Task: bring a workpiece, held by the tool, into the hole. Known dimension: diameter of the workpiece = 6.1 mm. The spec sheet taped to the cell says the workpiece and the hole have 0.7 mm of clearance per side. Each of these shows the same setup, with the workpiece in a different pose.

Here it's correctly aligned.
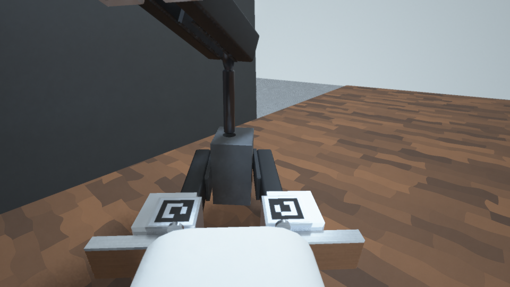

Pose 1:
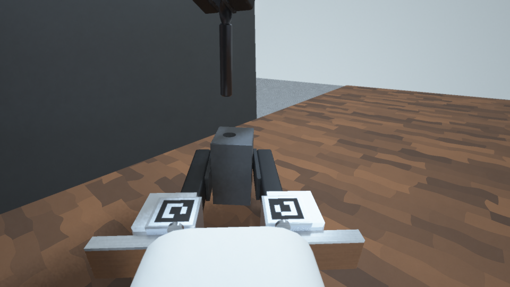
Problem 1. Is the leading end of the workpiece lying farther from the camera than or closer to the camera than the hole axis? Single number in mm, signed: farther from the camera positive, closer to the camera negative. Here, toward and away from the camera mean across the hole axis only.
0
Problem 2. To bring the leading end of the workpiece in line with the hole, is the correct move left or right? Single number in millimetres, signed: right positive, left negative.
1
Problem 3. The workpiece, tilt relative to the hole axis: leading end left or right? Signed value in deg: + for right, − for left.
-0.4
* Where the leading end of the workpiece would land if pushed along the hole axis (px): (226, 134)

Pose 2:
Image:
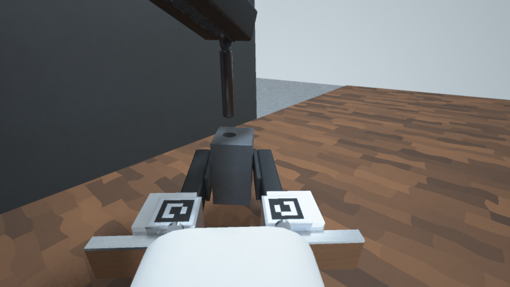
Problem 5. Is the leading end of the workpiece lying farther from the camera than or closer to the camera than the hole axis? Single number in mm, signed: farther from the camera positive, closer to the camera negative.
0
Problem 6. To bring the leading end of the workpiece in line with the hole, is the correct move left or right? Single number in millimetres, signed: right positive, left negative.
0
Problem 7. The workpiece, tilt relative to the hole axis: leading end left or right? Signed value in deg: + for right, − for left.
1.6
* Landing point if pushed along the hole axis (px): (228, 134)

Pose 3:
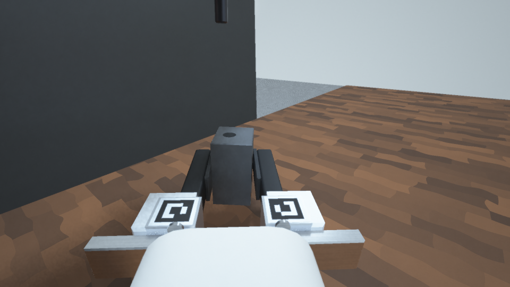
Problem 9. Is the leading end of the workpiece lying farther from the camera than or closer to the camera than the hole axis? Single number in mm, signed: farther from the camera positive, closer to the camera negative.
2
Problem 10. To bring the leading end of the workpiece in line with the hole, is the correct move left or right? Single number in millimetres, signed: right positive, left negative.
3
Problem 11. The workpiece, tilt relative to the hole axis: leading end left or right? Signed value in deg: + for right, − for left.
0.0
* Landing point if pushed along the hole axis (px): (223, 133)

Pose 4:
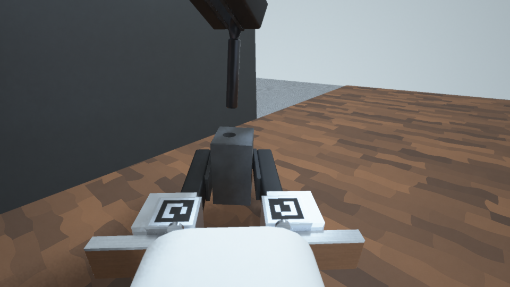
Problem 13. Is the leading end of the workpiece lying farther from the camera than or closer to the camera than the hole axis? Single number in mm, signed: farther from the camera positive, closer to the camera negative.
-1
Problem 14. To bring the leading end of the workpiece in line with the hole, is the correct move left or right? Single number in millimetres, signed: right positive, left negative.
-1
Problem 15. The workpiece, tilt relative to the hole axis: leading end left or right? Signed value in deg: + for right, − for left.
-2.7
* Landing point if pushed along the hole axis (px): (231, 135)

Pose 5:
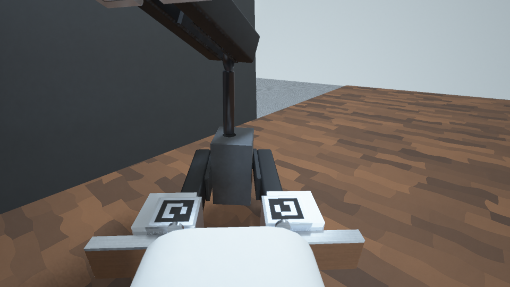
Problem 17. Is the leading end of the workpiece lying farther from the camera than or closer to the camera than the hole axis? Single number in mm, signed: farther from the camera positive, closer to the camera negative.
-1
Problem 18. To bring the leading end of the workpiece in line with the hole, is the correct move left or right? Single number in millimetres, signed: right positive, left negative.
0
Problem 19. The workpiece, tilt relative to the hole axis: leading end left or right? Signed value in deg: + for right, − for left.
-0.5
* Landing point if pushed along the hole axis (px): (228, 135)

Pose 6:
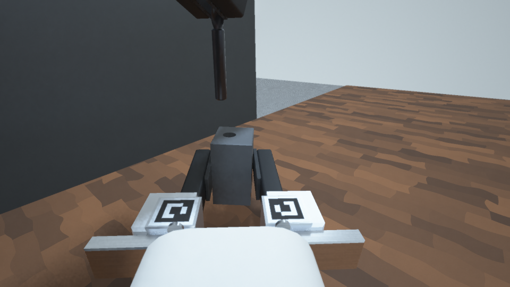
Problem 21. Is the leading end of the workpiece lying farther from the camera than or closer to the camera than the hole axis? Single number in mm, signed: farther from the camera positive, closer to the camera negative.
1
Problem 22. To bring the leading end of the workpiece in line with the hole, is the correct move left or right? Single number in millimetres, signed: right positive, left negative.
4
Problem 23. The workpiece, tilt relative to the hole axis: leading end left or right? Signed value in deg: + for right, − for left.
1.1
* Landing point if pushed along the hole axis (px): (222, 134)

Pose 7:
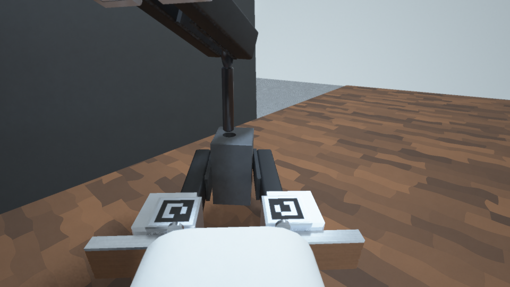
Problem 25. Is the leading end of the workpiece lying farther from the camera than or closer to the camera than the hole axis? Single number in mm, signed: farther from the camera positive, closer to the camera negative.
0
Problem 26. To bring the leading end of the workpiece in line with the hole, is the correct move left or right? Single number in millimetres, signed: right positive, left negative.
0
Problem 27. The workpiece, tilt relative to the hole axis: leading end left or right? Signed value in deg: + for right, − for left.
0.1
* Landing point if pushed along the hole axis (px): (228, 134)
